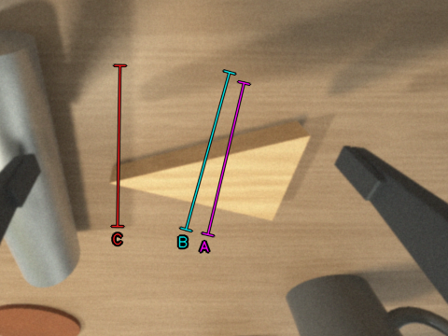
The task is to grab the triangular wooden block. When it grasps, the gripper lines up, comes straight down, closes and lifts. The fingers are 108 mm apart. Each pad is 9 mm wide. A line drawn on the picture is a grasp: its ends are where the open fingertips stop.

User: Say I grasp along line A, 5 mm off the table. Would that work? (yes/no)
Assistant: yes
